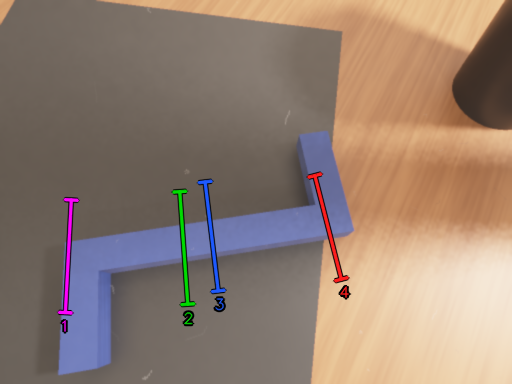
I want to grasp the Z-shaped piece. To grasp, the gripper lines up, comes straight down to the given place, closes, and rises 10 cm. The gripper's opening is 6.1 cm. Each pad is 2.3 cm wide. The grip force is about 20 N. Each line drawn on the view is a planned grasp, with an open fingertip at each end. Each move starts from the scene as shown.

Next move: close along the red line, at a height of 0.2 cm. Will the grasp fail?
Yes.

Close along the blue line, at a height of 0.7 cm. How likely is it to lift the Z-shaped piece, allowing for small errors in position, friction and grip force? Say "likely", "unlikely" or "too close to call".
likely

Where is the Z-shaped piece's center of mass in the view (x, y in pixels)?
[212, 239]

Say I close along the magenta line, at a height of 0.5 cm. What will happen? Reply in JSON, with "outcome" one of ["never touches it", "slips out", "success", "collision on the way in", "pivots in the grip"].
{"outcome": "collision on the way in"}
